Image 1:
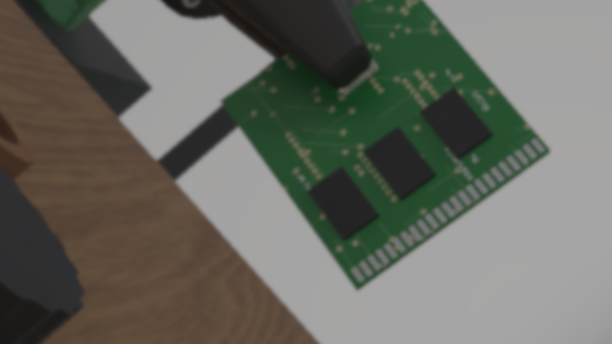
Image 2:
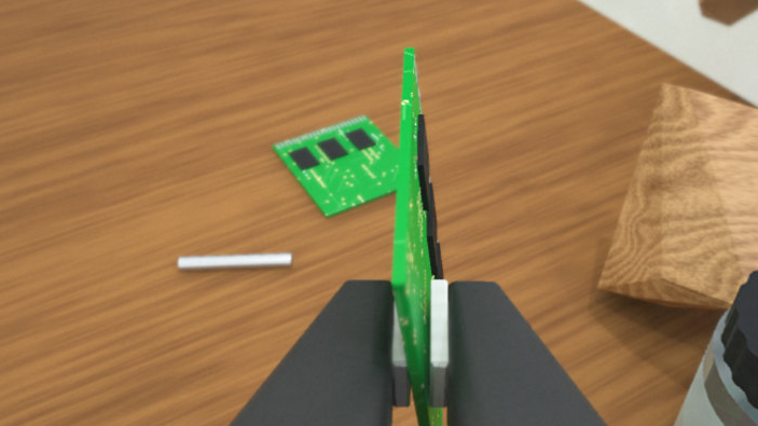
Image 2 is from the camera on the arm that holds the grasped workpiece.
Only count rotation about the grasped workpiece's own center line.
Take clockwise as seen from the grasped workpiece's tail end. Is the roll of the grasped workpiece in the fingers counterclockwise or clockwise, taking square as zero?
counterclockwise
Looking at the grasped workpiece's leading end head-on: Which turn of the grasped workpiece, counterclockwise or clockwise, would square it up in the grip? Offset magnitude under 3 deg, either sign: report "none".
counterclockwise
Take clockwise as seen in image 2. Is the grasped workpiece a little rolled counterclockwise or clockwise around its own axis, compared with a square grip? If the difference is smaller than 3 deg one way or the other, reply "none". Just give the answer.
counterclockwise
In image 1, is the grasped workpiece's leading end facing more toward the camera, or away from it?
toward
